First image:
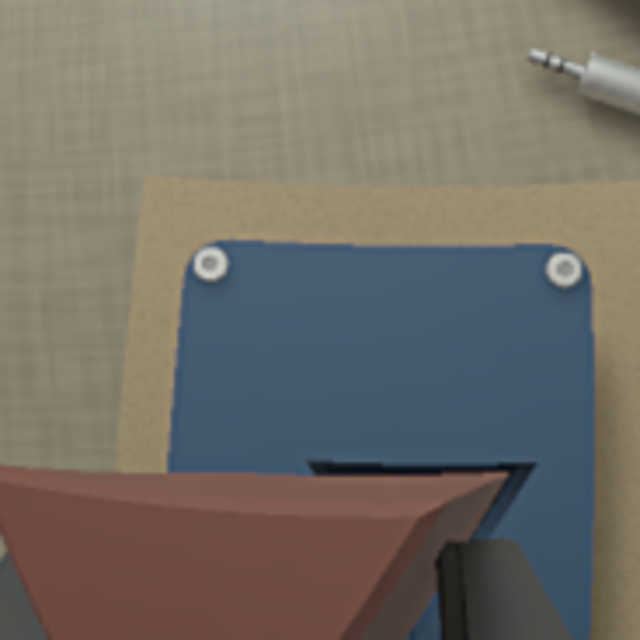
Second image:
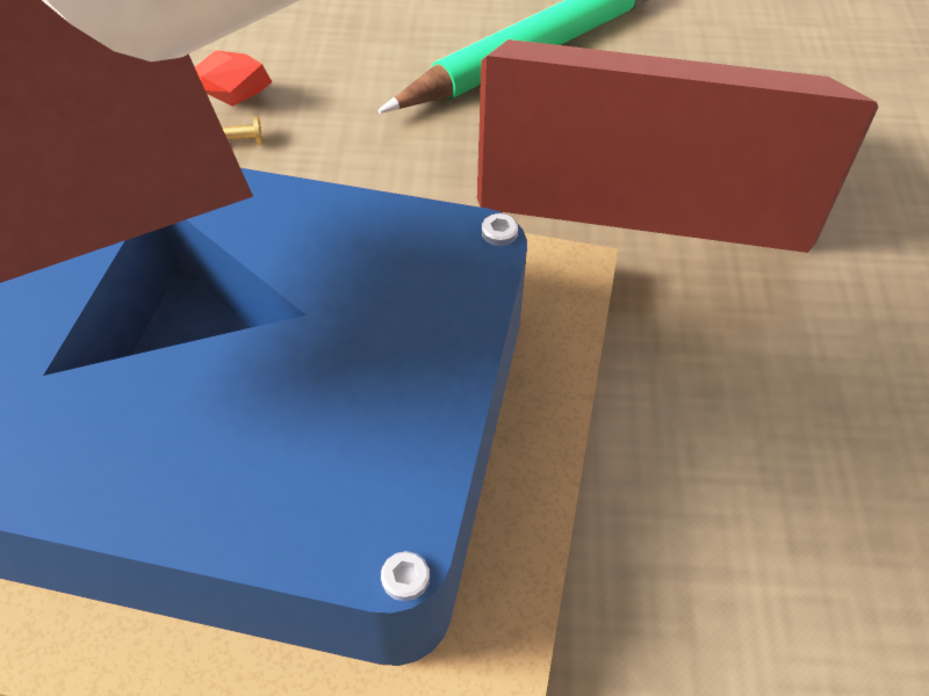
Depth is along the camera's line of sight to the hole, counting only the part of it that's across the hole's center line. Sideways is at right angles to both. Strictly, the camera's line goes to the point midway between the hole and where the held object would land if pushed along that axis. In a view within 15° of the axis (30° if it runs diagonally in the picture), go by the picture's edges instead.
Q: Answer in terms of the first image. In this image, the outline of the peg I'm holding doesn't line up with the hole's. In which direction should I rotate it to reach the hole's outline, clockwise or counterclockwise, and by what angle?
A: Clockwise, 3°.
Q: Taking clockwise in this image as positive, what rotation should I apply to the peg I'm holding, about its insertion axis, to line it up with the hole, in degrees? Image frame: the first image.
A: +3°
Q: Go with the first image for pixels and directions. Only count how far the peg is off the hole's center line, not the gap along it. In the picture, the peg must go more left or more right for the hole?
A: More right
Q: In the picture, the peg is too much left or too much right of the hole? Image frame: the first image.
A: Too much left
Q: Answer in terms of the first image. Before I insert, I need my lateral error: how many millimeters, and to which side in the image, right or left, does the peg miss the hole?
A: 7.3 mm, left
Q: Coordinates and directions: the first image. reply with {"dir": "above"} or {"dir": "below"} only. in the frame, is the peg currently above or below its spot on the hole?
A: {"dir": "above"}
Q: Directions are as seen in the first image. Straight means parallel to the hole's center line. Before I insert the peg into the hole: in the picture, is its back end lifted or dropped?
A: Lifted
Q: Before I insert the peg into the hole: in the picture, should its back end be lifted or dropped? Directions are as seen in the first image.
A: Dropped
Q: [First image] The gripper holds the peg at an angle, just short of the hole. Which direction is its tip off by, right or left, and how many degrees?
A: Right, 9 degrees
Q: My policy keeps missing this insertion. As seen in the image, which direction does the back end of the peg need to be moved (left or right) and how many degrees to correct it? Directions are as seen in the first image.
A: Right, 9 degrees
